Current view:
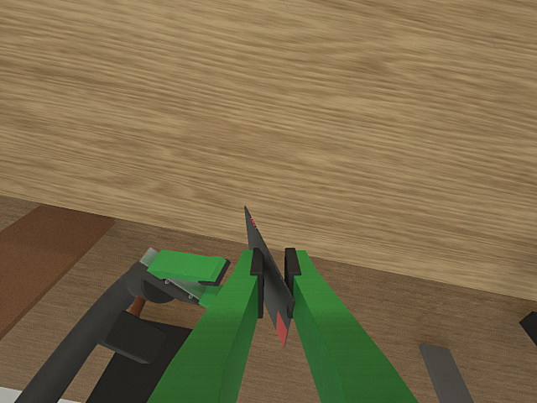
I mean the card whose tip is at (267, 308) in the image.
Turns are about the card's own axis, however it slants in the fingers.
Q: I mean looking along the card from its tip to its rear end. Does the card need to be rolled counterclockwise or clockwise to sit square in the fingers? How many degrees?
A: 25° counterclockwise
